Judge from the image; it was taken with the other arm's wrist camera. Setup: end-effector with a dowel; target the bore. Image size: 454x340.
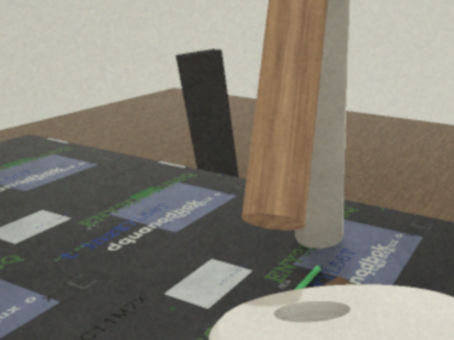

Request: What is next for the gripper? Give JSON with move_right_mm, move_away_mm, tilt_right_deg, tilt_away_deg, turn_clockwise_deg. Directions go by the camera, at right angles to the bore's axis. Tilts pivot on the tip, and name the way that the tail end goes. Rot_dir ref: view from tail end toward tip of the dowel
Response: {"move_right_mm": 6.6, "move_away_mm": -2.6, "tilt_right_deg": -10, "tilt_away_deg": -18, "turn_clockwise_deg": 0}

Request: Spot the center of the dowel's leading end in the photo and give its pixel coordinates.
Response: [273, 222]

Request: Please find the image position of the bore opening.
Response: [312, 310]

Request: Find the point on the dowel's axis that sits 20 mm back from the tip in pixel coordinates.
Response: [284, 128]

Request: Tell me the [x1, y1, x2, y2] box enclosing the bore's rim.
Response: [273, 300, 350, 322]

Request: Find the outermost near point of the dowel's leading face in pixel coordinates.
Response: [273, 214]

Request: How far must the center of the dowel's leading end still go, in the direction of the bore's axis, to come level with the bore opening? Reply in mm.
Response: 18.2 mm

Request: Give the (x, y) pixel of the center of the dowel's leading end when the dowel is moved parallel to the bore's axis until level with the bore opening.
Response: [280, 309]
